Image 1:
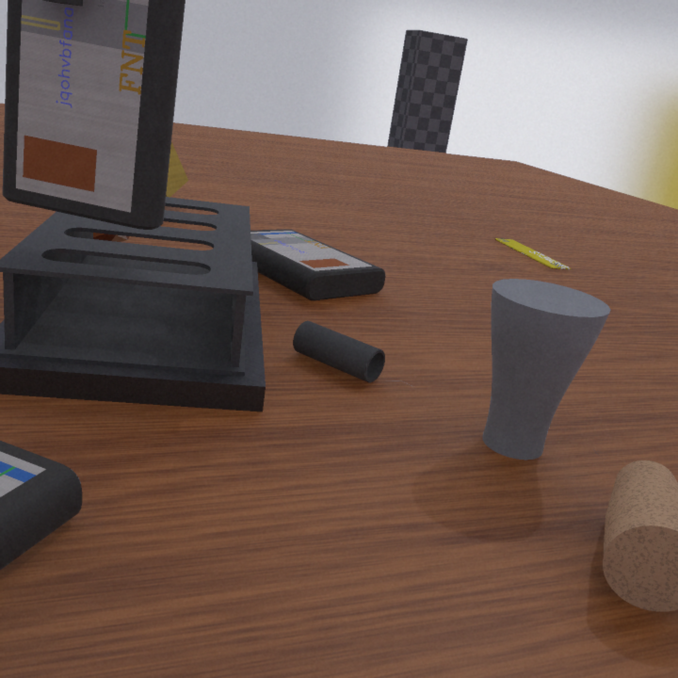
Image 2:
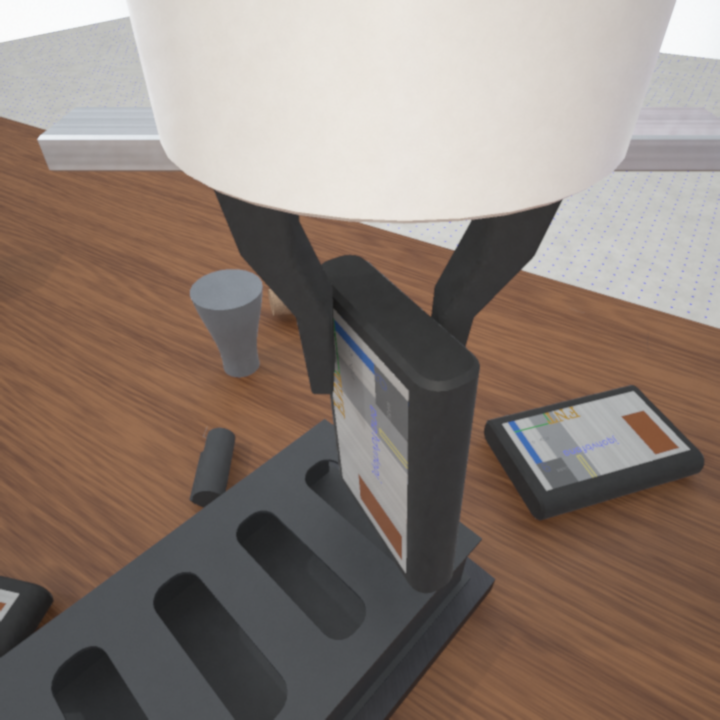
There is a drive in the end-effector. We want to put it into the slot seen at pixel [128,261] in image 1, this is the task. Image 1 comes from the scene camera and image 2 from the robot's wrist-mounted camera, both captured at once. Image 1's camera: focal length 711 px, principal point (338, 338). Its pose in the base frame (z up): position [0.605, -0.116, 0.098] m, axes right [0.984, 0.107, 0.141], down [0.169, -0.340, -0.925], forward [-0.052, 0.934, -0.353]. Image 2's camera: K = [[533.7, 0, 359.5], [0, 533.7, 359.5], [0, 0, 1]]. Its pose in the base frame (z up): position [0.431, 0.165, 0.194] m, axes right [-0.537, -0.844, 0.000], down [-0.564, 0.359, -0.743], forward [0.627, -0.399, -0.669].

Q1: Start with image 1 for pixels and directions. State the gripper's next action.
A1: Swing the drive's upper end 2.6 degrees to the left, pivoting on its leading end. Roll it 16.7 degrees anticlockwise, as seen from its upper end. Shift the drive 15 mm to the right and 6 mm nearer to the camera. Then slide it straight in.

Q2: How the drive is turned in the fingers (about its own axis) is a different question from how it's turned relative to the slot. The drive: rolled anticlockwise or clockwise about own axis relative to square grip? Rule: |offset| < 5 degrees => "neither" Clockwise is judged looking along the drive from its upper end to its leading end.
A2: anticlockwise

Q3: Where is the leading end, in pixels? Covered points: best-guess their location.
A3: (83, 213)

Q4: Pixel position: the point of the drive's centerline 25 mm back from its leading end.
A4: (87, 134)

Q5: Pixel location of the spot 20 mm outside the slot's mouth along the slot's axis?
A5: (130, 201)

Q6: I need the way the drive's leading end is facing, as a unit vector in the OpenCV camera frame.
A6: [-0.18, 0.93, 0.32]

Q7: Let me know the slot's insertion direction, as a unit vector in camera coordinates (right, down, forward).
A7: [-0.14, 0.93, 0.35]

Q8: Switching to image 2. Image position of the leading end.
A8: (391, 520)

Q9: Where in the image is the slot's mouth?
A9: (364, 508)

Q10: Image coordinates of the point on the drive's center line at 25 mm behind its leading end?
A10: (390, 472)

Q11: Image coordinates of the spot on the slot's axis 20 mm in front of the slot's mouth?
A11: (364, 474)

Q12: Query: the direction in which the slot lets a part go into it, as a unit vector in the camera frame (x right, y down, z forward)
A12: [0.00, 0.74, 0.67]

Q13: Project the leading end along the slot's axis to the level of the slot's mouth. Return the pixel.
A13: (390, 542)

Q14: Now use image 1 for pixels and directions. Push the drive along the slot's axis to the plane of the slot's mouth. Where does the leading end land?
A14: (82, 254)

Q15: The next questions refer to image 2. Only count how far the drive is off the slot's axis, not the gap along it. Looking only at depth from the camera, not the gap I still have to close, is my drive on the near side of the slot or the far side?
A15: It's on the near side.

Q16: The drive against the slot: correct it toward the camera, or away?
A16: away
